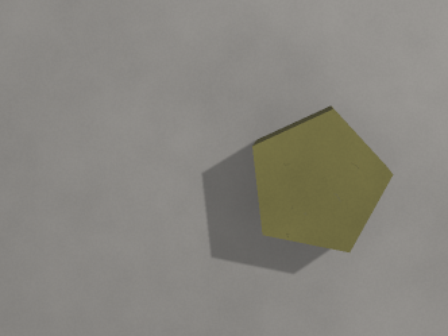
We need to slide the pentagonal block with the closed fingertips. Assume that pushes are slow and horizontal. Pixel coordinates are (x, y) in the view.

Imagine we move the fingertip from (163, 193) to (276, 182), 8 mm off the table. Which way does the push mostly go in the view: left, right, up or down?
right

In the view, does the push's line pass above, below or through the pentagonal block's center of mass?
Through it

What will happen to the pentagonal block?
It slides along with almost no turn.
